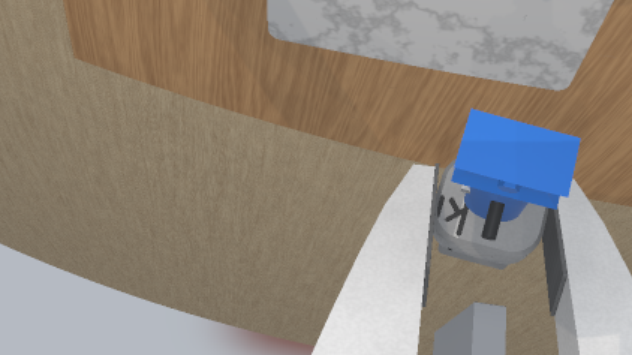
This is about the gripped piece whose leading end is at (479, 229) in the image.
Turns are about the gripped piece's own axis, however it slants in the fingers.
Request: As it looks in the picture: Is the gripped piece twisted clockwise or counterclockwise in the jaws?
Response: Clockwise

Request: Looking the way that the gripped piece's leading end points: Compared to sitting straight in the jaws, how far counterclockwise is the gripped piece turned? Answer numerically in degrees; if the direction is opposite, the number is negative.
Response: -11

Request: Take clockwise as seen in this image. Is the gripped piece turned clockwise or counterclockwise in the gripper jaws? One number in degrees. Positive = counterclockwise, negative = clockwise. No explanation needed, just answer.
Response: -11

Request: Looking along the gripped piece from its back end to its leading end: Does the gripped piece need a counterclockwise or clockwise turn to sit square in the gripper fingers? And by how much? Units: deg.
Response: 11° counterclockwise
